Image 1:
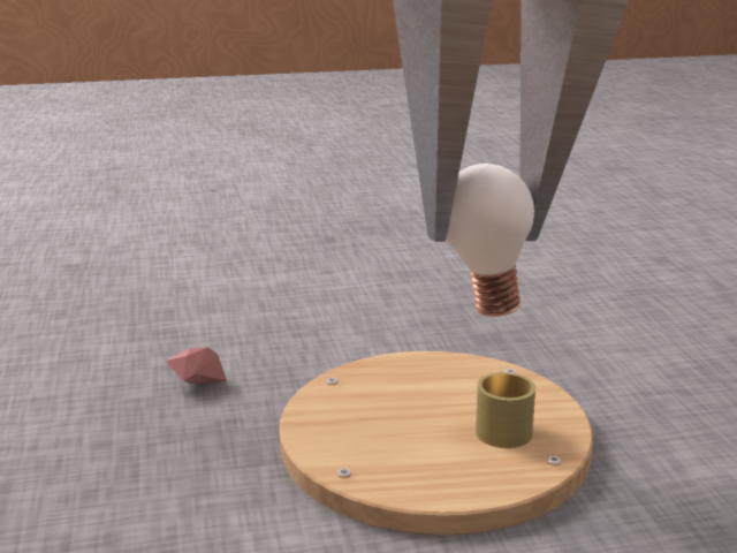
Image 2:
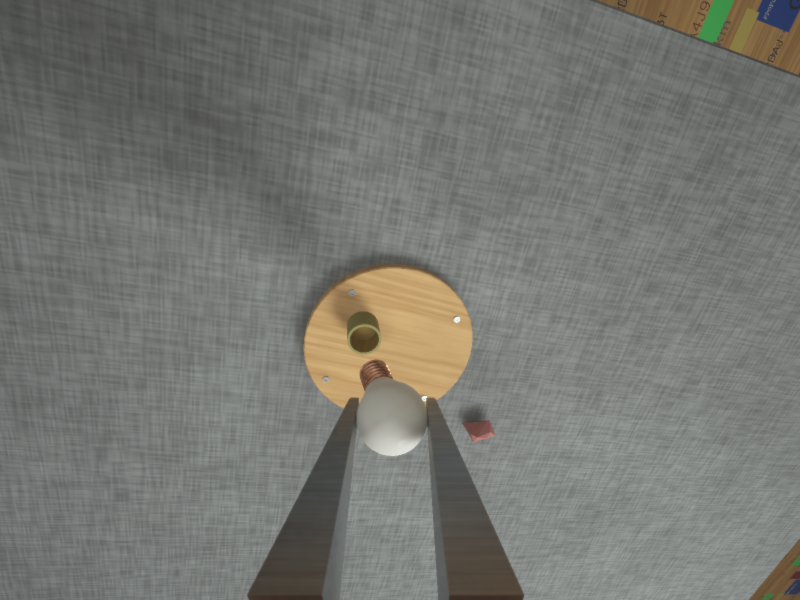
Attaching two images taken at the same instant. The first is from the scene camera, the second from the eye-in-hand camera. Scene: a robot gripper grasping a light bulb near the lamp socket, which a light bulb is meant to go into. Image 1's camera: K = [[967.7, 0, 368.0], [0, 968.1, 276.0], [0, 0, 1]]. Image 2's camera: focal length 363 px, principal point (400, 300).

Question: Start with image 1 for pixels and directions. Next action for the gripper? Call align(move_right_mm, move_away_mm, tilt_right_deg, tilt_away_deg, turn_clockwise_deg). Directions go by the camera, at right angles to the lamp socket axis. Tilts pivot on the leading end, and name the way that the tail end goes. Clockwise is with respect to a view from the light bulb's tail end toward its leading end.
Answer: align(3.8, -1.1, 10, 2, 0)
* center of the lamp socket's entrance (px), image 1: (506, 385)
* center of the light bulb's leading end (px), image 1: (498, 307)
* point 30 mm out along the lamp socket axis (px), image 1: (511, 297)
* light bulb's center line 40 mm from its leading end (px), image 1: (481, 182)
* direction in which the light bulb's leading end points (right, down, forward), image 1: [0.17, 0.91, 0.38]
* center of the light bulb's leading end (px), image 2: (373, 371)
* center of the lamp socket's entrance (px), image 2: (364, 339)
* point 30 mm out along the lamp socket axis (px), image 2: (368, 371)
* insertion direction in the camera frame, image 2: [-0.15, -0.37, 0.92]
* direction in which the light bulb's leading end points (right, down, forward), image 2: [-0.30, -0.42, 0.86]
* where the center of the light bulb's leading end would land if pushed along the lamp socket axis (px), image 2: (369, 344)
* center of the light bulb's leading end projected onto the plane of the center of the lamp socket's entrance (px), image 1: (494, 383)

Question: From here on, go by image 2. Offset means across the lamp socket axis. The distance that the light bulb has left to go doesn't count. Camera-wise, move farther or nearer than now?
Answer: Nearer

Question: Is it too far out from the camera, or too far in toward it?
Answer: Too far out from the camera, 3.2 mm.
